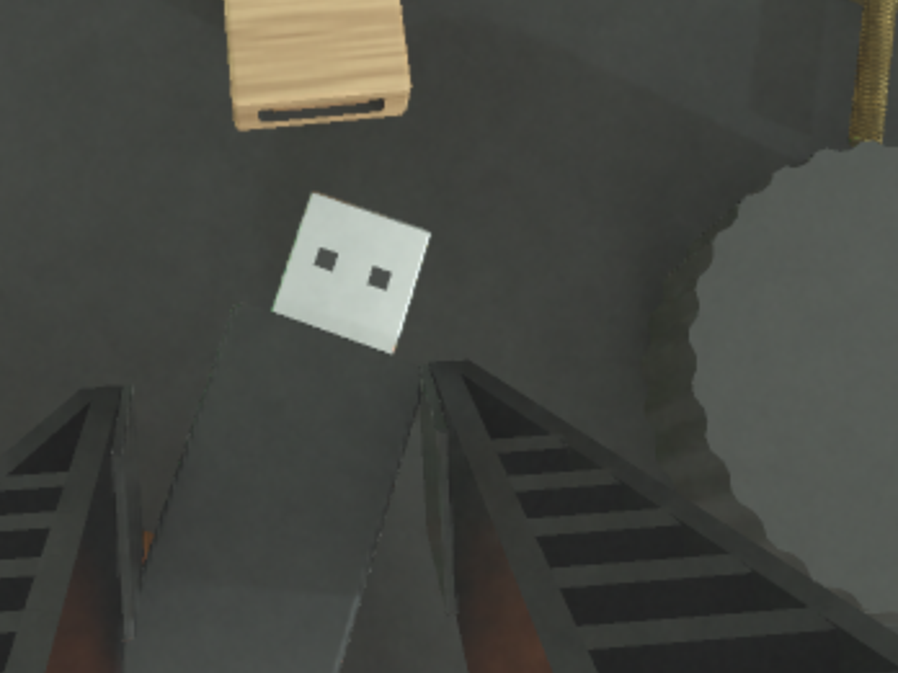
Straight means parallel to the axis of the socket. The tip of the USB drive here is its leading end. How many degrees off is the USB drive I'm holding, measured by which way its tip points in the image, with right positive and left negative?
24.7°
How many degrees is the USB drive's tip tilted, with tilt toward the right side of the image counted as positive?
24.7°
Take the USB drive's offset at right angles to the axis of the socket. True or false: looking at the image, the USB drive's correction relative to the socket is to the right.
False
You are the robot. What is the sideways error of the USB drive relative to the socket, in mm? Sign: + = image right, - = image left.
+3.7 mm
